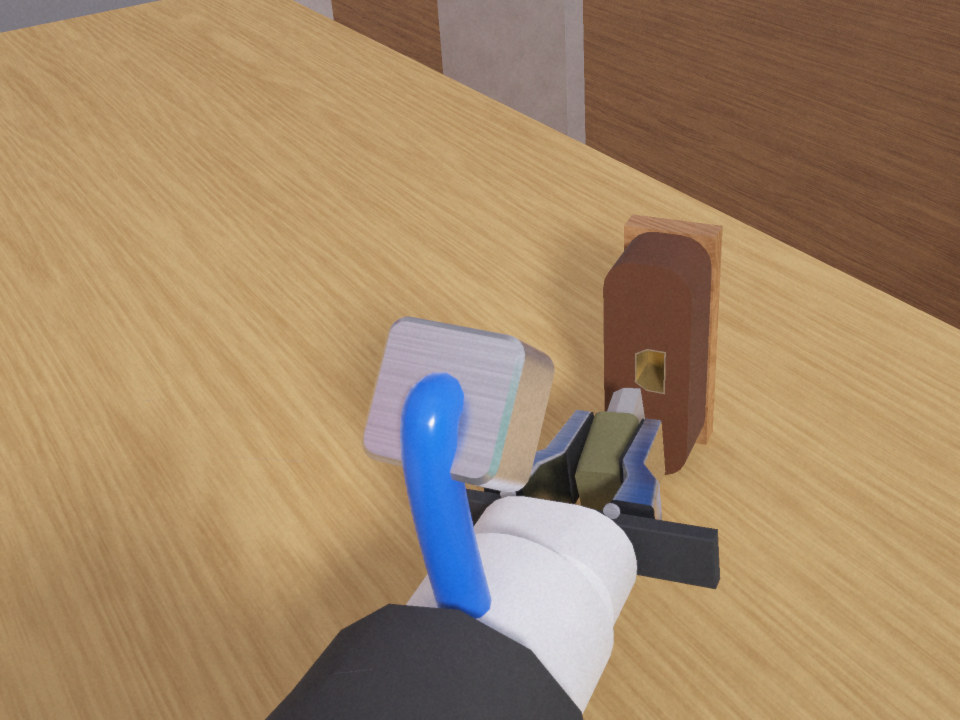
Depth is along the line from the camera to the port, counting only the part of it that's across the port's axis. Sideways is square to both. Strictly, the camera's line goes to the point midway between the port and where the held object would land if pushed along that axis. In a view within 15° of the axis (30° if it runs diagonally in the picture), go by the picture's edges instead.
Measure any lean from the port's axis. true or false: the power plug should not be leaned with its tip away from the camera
false
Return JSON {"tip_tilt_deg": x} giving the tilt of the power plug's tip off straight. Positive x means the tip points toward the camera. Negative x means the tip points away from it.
{"tip_tilt_deg": 5}
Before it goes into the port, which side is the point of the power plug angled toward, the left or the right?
It's angled toward the left.
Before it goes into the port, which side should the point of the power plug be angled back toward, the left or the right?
It should be angled back toward the right.
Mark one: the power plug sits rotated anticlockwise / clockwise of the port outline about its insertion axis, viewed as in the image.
anticlockwise
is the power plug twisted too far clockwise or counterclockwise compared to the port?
counterclockwise
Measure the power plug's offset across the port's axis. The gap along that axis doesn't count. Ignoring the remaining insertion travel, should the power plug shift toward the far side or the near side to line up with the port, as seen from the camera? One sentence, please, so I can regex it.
It should shift toward the far side.
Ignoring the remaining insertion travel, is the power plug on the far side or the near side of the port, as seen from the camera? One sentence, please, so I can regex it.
It is on the near side.
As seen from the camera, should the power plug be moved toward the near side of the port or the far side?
far
